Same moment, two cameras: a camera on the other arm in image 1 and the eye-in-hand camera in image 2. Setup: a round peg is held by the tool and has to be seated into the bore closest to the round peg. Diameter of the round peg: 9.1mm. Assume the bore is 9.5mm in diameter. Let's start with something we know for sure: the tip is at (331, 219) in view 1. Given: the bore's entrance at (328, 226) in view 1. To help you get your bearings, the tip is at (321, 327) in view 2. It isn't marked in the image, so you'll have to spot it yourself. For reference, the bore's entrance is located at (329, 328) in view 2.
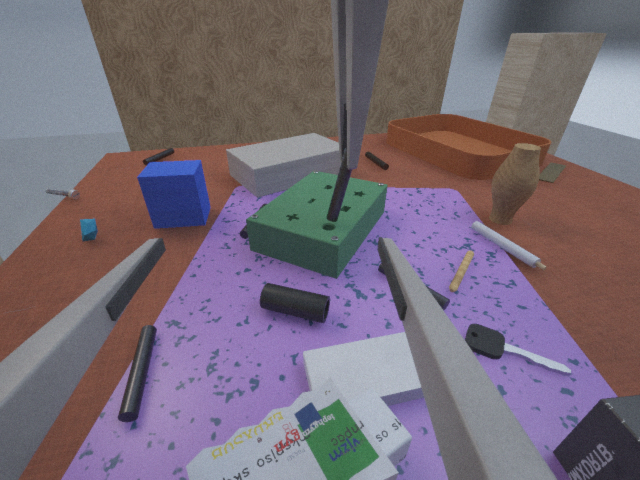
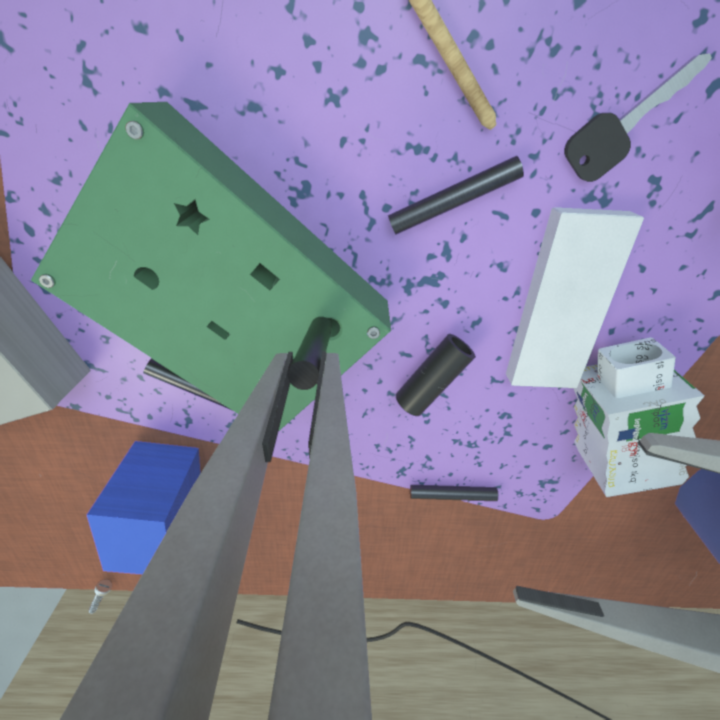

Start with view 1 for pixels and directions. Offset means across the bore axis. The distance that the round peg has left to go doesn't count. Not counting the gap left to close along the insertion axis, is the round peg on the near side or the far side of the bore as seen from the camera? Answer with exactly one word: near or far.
far

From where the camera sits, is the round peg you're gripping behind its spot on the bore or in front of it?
Behind

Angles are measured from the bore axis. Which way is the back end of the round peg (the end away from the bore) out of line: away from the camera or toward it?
Away from the camera

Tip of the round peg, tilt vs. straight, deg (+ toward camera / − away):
5°

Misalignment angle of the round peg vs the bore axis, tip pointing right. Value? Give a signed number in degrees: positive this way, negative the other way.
-13

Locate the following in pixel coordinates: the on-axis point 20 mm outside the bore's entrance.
(329, 204)

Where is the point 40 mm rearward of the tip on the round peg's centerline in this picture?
(345, 170)

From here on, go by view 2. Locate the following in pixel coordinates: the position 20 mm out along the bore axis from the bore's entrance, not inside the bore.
(325, 353)

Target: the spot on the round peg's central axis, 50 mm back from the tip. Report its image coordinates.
(306, 368)

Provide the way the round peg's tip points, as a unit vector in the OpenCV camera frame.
[0.01, -0.32, 0.95]

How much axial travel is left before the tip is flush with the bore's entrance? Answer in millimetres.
4.8 mm

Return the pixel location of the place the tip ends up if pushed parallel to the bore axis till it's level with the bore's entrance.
(322, 321)

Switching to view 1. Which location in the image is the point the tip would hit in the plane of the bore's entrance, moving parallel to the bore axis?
(331, 224)

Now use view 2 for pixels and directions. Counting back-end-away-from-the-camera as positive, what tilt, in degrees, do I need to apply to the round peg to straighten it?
13 degrees

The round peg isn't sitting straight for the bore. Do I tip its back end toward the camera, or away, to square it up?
Away
